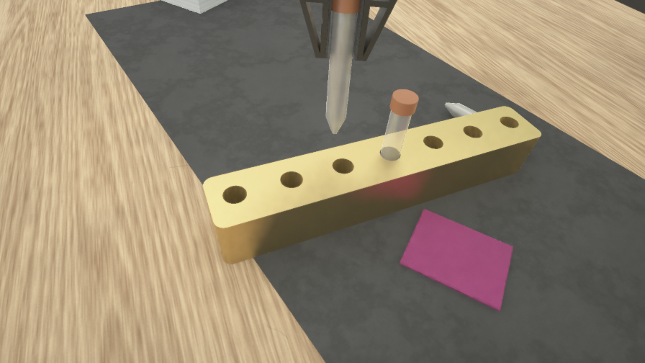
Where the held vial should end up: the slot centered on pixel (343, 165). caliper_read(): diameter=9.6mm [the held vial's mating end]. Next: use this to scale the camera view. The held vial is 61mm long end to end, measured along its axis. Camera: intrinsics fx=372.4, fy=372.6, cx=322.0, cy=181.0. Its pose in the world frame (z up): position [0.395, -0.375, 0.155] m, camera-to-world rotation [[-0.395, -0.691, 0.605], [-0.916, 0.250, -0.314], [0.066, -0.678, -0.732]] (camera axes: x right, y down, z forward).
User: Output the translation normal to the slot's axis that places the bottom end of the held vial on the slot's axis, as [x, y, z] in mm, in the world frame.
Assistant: [-12.1, -0.2, 0.0]
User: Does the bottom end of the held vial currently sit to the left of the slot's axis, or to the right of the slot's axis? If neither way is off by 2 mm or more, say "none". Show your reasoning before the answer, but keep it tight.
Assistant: Tip at (334, 132), slot at (343, 165)
Gap along the axis ≈ 11.3 mm
Pushed straight in, it lands at (332, 150)
Its miss has a component of 12.7 px to the left
Scale that way ≈ 2.02 px/mm
Offset = 12.7 / 2.02 = 6.3 mm
=> left
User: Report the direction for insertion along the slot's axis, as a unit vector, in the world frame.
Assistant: [0.00, 0.00, -1.00]
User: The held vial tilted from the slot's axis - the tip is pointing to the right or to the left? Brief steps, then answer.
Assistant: Tip at (334, 132)
50 mm back along its center line: (343, 23)
If it were straight, that would be at (346, 32)
The difference has a component of 3.8 px to the left
At about 2.54 px/mm, that's 3.8 / 2.54 = 1.5 mm
Its tail end leans asin(1.5 / 50) = 2° that way, so its tip points to the right
=> right
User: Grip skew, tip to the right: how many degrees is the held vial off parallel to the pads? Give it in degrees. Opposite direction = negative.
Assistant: 1
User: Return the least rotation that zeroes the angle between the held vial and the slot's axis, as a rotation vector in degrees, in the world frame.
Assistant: [-4, -10, 0]
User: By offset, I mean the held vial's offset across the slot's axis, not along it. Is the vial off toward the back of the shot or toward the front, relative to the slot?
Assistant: Toward the back
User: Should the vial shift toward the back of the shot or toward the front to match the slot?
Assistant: Toward the front
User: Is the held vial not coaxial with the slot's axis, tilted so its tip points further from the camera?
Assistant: no
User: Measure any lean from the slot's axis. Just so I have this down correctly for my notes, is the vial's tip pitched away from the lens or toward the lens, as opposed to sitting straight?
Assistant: Toward
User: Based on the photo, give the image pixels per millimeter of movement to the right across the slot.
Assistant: 2.1
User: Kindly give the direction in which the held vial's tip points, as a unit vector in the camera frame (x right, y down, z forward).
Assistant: [-0.06, 0.80, 0.59]
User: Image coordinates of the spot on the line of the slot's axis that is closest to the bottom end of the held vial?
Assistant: (345, 148)
